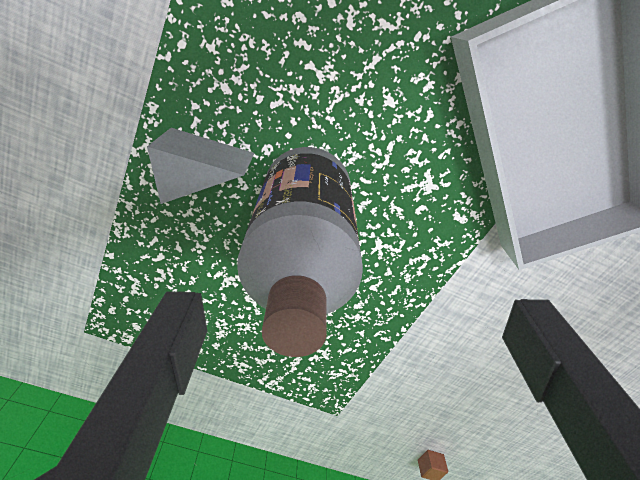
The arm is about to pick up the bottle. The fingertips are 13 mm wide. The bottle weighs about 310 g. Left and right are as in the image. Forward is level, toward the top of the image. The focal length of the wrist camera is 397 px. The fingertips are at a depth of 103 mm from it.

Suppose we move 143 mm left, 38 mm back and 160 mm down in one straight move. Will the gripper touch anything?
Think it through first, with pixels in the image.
Path of the gripper's tip: (356, 315) to (121, 195)
Height above the table: 205 mm to 45 mm
After 116 mm, a finger hits the bottle at (283, 240).
Answer: Yes

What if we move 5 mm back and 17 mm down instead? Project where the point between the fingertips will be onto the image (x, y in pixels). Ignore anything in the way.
(351, 290)

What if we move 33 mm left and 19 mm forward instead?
(221, 254)

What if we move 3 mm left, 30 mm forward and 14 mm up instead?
(351, 243)

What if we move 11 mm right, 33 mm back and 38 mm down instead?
(374, 315)
